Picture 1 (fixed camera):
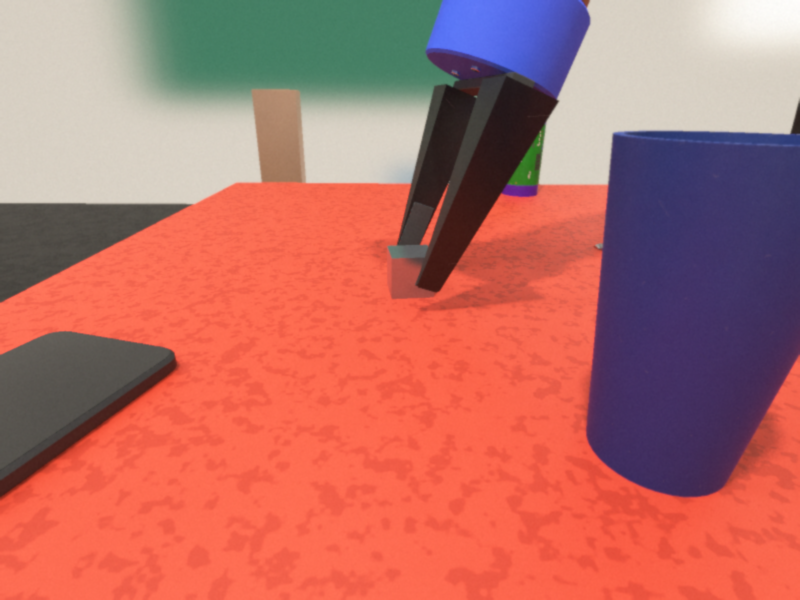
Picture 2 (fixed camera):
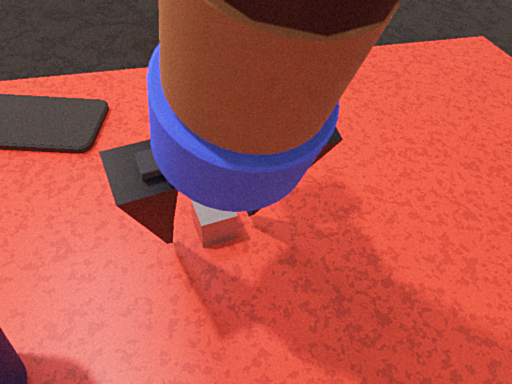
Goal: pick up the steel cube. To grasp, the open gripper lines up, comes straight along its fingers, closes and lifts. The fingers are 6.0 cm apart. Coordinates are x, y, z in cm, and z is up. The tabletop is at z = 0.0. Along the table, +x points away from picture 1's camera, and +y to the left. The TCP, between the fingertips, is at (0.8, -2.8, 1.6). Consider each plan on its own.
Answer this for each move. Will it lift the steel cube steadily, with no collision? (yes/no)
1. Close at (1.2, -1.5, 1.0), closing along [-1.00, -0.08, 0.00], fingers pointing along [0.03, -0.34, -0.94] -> yes
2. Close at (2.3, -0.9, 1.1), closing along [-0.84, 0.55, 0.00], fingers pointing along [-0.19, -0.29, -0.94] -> no
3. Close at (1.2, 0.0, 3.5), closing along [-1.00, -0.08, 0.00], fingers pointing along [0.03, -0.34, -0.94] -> no
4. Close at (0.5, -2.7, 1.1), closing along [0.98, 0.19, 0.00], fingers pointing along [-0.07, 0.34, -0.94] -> yes
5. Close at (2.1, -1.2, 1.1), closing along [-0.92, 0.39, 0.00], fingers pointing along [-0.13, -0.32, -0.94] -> no
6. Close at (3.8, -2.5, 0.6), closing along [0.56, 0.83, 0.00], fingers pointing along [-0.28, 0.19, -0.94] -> no
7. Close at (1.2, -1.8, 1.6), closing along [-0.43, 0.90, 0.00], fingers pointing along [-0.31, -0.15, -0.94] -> yes
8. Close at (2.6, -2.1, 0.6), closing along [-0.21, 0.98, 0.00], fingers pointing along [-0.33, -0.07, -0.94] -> yes
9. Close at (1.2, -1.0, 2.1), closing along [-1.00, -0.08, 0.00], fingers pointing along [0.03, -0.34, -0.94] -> yes
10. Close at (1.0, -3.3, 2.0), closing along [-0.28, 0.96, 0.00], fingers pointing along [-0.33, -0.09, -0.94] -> yes
